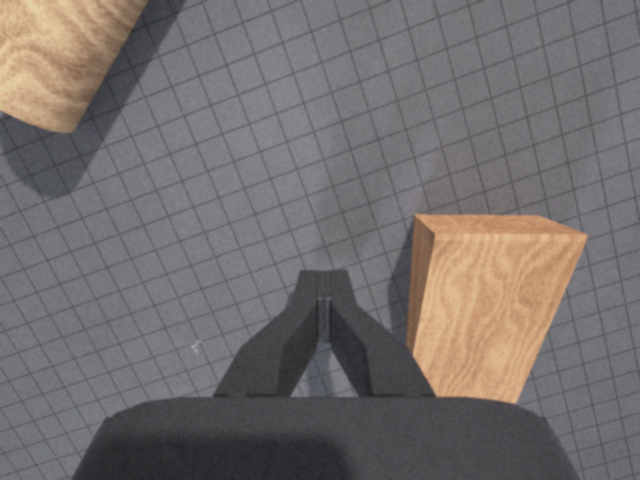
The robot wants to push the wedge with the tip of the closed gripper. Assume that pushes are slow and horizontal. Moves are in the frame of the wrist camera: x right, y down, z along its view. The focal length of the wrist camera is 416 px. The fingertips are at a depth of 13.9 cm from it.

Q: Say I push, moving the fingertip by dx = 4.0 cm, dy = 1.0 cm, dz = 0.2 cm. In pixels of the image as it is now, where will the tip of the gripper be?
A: [441, 321]

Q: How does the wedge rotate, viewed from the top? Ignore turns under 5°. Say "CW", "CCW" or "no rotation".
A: CCW

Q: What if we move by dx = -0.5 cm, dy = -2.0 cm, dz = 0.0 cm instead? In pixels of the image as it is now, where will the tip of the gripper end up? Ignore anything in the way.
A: [307, 232]
